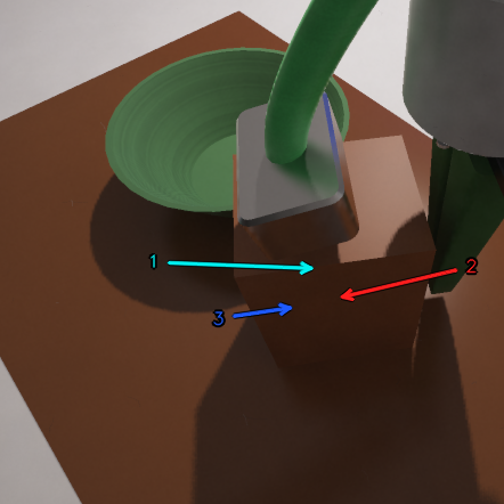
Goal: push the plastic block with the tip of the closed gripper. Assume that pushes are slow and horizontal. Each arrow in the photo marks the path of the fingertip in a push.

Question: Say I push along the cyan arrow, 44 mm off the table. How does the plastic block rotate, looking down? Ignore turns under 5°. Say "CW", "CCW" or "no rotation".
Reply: no rotation
